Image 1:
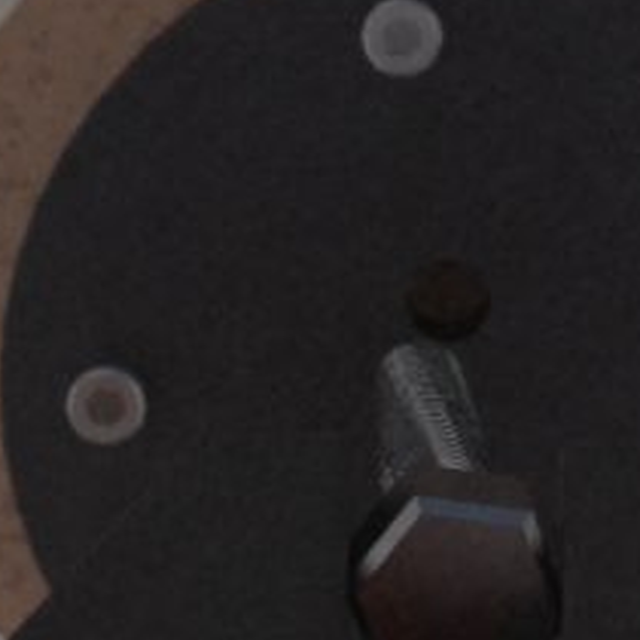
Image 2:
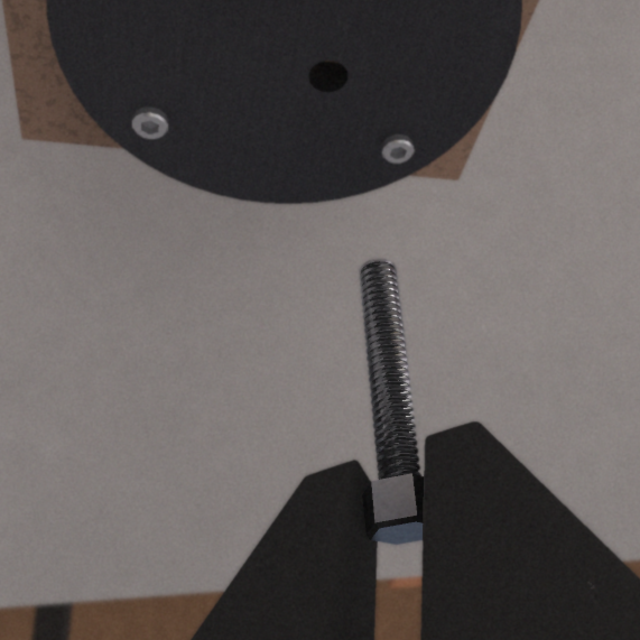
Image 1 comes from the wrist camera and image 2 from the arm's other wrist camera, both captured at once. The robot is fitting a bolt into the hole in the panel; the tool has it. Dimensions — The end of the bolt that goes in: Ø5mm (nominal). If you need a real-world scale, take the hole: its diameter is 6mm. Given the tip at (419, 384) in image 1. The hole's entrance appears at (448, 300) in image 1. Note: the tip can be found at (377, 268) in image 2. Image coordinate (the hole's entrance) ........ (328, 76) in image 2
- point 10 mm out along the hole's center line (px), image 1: (451, 336)
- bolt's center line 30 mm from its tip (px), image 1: (451, 568)
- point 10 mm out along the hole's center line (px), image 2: (333, 122)
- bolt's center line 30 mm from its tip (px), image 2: (401, 492)
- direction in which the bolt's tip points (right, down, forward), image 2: [-0.10, -0.83, 0.54]
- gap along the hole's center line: 35.2 mm
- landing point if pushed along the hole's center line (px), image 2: (352, 87)
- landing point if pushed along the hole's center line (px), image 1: (417, 248)

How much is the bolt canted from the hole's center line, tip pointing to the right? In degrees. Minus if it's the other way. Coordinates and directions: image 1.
-2.2

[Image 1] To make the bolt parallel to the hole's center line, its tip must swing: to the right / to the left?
right

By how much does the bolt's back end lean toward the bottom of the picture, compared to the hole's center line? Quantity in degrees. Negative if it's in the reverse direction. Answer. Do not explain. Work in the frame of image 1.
-1.5

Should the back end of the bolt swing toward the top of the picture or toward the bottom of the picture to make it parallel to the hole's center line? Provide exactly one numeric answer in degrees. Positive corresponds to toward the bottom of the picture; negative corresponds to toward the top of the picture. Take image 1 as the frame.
1.5

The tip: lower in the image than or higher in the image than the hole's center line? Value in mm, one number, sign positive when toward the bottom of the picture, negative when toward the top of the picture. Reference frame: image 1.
-3.7

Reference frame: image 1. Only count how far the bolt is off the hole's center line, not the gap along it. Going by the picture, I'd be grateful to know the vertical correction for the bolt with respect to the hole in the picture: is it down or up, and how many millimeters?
Down, 3.7 mm
